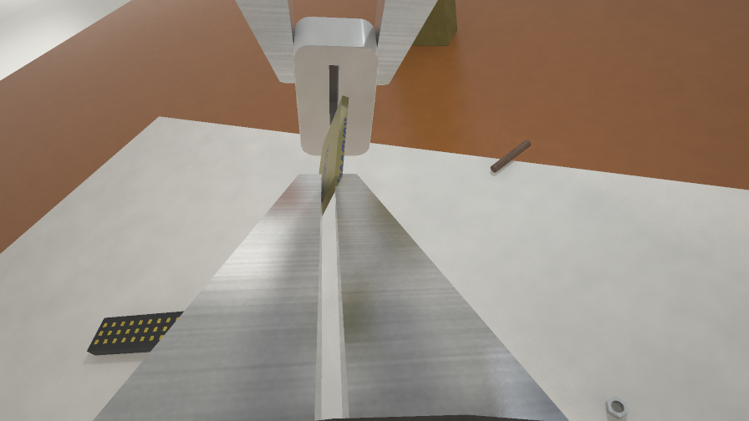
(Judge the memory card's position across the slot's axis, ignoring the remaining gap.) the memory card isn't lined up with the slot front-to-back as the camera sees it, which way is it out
back, away from the camera
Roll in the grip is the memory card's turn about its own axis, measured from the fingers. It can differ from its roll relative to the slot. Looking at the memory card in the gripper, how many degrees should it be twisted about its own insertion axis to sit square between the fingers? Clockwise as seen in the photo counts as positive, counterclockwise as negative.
-16.1°
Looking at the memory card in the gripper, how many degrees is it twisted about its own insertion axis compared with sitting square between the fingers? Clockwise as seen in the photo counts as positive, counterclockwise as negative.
16.1°
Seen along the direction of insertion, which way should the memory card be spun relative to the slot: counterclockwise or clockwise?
It should be spun counterclockwise.
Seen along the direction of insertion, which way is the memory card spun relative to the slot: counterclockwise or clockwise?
It's spun clockwise.
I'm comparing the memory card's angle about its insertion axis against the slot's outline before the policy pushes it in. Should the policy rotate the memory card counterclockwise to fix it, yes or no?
Yes.
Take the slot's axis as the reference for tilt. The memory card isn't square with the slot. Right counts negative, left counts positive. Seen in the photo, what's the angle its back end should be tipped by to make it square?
-5.5°
